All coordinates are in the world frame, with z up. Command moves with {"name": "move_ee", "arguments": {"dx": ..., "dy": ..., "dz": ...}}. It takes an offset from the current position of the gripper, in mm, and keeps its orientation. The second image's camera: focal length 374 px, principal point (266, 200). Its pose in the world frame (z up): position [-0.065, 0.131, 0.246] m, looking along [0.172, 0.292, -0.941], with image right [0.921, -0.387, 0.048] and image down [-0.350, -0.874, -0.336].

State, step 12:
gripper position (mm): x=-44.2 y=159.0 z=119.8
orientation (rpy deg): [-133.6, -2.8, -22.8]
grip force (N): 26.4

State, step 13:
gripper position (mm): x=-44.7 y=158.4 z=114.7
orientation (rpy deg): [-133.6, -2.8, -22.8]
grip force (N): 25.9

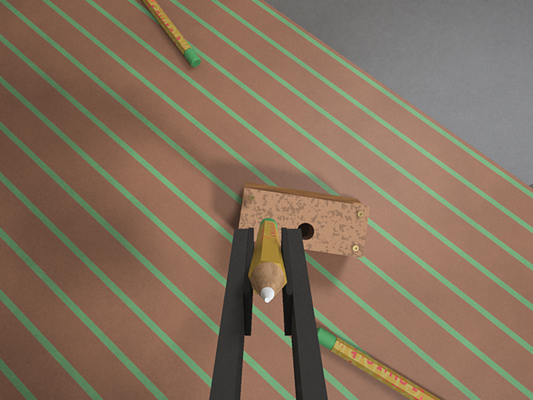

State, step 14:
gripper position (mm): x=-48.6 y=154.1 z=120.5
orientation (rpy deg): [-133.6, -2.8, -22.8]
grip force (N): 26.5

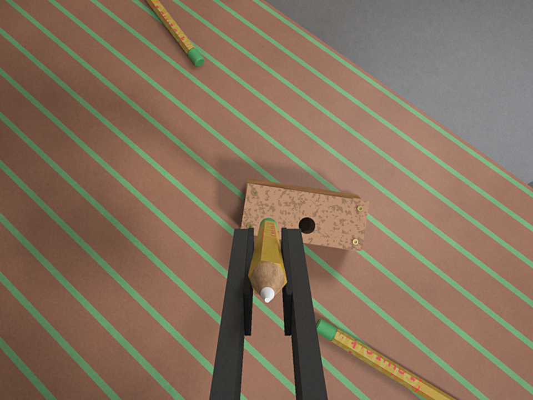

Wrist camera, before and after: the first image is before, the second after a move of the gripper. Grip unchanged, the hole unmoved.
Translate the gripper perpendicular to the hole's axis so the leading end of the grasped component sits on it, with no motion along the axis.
{"name": "move_ee", "arguments": {"dx": 22.8, "dy": -11.0, "dz": 0.8}}
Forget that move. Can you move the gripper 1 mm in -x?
{"name": "move_ee", "arguments": {"dx": -1.0, "dy": 0.0, "dz": 0.0}}
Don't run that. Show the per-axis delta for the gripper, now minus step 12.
x=-4.4 y=-4.9 z=0.7
